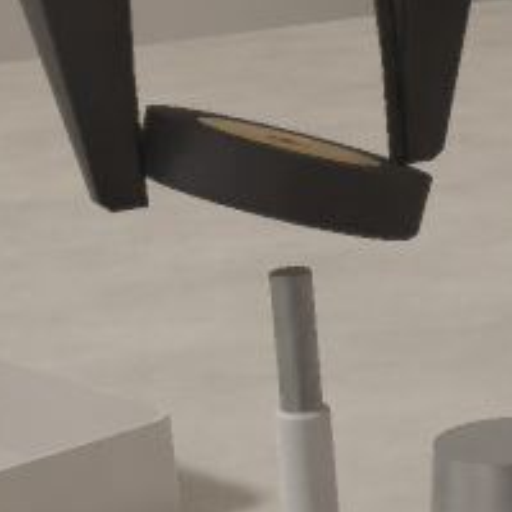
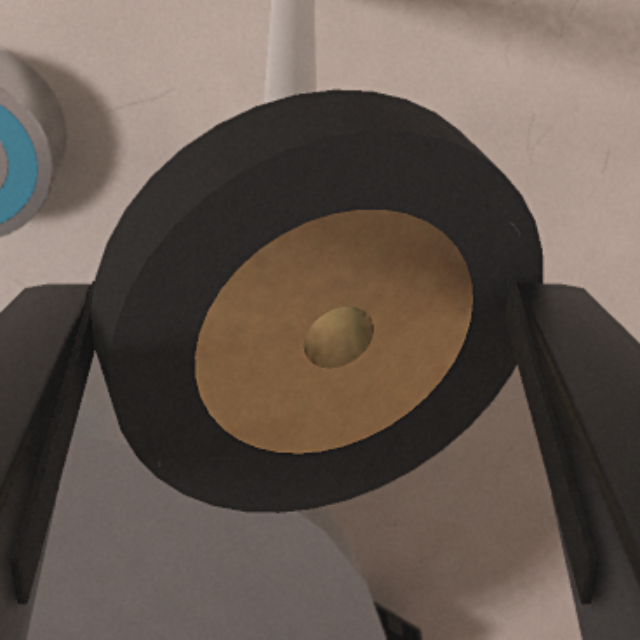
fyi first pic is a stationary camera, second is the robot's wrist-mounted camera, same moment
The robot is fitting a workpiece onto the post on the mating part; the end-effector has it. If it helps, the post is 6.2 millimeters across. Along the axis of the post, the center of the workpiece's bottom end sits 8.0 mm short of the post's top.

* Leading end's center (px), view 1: [274, 202]
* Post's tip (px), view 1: [290, 271]
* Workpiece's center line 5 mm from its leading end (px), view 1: [282, 169]
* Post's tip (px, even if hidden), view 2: [284, 319]
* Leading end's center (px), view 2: [305, 283]
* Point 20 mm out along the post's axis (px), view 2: [281, 443]
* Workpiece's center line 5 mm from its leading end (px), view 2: [322, 311]
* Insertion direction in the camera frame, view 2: [0.00, -0.47, 0.88]
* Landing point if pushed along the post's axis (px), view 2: [305, 240]
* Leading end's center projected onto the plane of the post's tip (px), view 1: [279, 255]
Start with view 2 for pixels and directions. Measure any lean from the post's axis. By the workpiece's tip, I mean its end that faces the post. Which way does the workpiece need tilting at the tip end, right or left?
Right
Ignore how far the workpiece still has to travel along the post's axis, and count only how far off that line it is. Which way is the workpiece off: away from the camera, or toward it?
toward
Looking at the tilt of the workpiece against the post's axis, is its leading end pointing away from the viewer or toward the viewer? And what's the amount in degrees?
1 deg toward
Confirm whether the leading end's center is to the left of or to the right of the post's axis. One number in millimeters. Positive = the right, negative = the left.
2
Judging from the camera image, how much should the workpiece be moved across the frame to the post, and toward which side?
2 mm toward the left
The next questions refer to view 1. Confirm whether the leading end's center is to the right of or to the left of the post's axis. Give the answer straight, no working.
Left
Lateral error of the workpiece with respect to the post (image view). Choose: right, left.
Left
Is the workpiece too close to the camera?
No.
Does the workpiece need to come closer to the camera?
Yes.
